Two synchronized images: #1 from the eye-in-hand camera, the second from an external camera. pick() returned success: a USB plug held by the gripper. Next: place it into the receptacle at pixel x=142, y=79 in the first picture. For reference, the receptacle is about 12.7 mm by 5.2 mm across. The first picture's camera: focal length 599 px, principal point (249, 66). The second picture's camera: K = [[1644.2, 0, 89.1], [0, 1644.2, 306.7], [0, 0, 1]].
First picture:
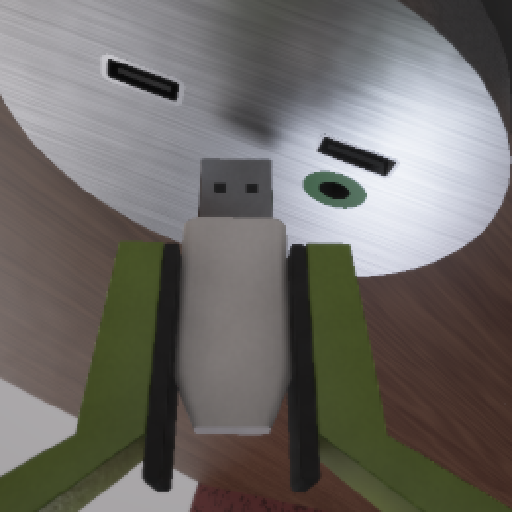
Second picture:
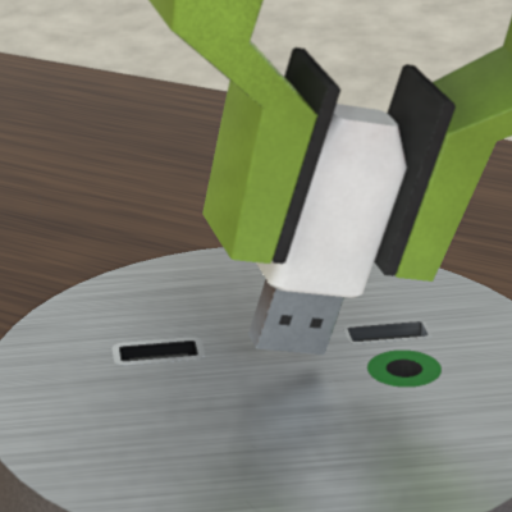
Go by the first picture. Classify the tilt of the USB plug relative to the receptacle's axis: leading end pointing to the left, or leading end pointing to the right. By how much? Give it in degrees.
Left, 17°
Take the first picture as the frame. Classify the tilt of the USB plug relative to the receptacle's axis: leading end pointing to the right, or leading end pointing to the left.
Left
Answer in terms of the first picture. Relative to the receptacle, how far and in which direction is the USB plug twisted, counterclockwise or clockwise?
It's twisted 10° counterclockwise.
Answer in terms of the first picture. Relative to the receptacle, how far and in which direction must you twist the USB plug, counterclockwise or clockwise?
Twist it 10° clockwise.
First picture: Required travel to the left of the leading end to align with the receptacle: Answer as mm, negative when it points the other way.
20.6
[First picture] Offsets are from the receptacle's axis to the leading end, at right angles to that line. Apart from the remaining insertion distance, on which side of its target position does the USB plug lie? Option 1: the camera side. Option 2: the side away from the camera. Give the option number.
2
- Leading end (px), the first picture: (236, 164)
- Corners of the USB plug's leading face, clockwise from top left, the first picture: (201, 157), (271, 158), (270, 171), (202, 170)
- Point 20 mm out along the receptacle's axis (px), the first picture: (88, 177)
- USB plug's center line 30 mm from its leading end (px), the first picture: (233, 349)
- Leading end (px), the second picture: (286, 345)
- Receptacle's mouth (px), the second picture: (158, 351)
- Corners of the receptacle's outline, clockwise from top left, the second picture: (118, 346), (195, 340), (198, 355), (120, 362)
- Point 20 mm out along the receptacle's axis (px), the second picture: (153, 241)
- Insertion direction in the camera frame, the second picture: [0.06, 0.88, 0.47]
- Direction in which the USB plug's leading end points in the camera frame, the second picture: [-0.23, 0.86, 0.45]
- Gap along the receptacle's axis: 4.1 mm
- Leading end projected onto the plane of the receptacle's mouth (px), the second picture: (286, 367)
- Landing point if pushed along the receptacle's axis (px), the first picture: (243, 146)
